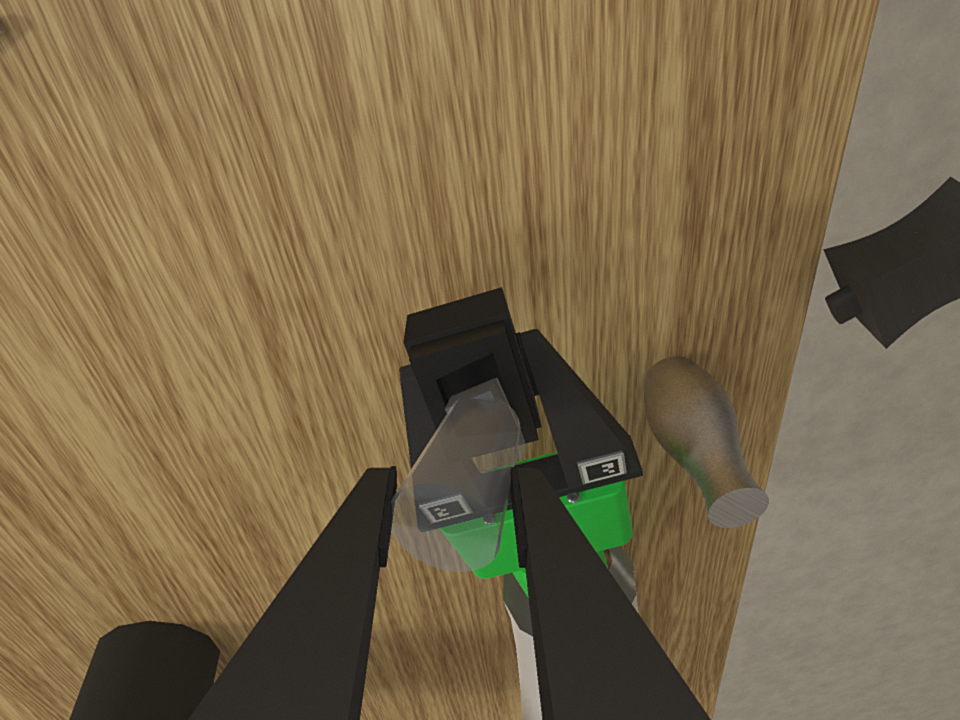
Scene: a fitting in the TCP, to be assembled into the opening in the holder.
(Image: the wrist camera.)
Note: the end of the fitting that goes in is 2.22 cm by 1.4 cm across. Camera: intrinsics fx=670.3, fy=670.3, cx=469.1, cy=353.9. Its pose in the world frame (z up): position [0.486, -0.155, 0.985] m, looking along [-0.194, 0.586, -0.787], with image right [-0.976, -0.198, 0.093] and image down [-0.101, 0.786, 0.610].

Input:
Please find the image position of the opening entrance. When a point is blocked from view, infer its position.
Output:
(476, 401)

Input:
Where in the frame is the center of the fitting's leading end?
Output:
(490, 408)

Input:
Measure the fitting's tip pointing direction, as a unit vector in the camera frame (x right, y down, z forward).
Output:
[0.25, -0.51, 0.82]

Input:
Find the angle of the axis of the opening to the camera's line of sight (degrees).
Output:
31°

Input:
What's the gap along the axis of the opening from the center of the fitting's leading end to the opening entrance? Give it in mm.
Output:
1.9 mm

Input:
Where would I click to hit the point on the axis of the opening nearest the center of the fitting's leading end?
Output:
(476, 404)

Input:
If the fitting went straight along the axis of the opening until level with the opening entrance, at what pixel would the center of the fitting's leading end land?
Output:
(490, 404)

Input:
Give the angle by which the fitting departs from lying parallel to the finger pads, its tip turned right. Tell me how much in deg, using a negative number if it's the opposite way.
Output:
15

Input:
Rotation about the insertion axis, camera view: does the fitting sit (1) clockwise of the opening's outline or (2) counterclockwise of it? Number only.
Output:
2

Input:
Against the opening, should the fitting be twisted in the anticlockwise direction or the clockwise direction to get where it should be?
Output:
clockwise

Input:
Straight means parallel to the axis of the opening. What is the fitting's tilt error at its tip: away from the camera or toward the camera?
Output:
The tip is off by 4° toward the camera.

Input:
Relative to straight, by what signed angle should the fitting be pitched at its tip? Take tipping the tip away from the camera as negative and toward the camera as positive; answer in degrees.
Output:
-4°

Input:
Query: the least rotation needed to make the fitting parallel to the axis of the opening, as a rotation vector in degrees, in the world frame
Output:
[8, -15, -3]

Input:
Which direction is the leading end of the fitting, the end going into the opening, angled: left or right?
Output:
right

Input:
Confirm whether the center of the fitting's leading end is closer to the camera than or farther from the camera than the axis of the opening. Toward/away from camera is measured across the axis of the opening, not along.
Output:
Farther

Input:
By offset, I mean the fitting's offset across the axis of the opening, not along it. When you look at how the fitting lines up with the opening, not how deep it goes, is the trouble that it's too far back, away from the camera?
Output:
Yes

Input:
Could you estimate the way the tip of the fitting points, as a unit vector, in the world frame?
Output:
[-0.35, 0.03, -0.94]

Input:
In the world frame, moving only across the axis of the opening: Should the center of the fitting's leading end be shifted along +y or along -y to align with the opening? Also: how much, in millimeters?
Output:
-y, 0.4 mm
